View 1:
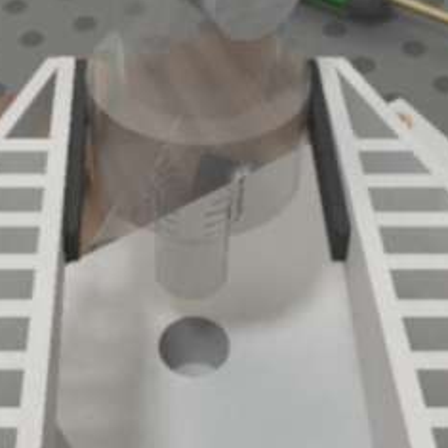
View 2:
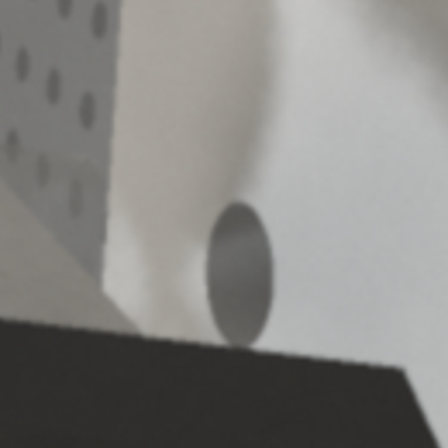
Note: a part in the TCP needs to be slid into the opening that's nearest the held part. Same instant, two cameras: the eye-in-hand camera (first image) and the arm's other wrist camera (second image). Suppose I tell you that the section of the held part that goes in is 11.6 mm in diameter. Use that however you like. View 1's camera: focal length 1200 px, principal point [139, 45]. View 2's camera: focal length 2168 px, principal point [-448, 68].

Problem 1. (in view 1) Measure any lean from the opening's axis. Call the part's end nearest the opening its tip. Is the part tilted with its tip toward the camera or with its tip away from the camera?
It's tilted 6° with its tip toward the camera.

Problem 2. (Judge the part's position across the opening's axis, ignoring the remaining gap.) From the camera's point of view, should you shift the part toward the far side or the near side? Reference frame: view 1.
The near side

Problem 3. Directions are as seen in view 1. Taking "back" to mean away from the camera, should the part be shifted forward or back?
forward

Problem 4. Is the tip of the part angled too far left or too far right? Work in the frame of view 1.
Too far left

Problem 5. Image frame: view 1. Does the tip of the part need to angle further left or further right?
Further right

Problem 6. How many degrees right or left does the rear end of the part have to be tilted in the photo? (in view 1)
2° left.
